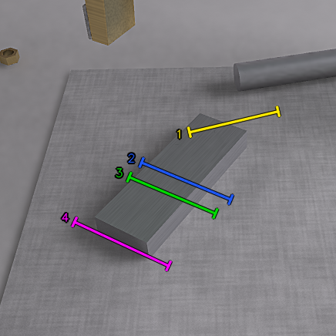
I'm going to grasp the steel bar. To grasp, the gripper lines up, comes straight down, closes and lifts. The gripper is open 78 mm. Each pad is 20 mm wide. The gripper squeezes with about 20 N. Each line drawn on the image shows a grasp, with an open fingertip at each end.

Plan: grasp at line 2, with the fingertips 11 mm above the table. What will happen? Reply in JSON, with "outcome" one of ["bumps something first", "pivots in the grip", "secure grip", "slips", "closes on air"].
{"outcome": "secure grip"}
